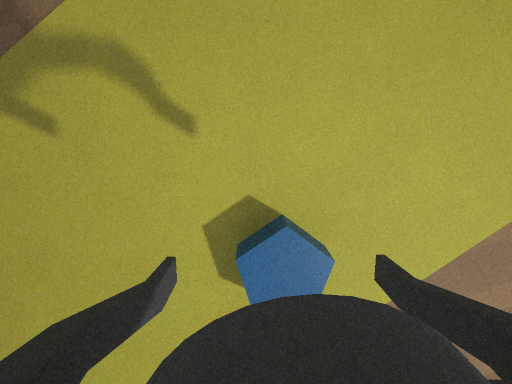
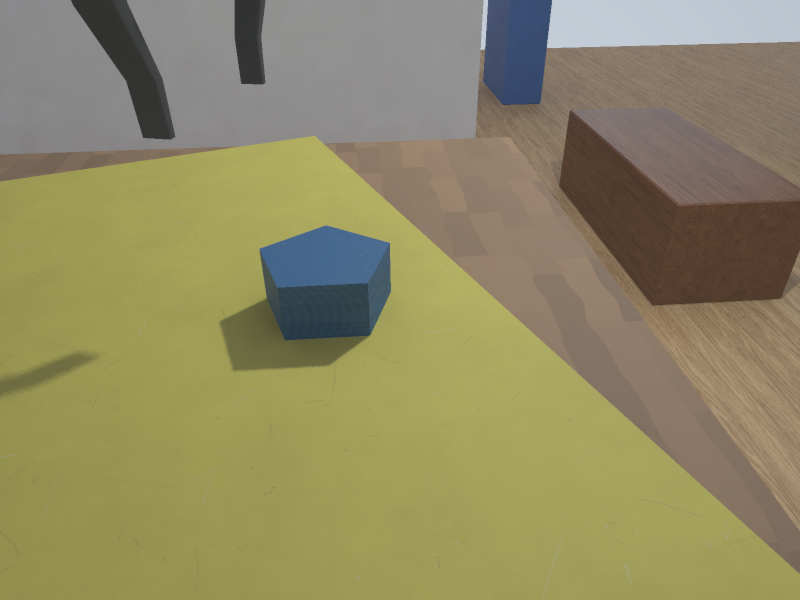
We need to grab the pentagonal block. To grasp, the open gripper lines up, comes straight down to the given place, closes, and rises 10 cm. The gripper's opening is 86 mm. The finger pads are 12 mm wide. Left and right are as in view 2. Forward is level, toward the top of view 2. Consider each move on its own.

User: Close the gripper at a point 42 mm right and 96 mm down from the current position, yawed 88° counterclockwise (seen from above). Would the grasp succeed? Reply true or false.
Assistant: true

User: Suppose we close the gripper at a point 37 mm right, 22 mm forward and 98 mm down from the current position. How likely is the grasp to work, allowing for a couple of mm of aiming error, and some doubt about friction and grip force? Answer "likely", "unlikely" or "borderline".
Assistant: unlikely

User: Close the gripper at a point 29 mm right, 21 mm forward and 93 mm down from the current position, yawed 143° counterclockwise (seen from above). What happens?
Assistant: It's held firmly, and lifts cleanly.
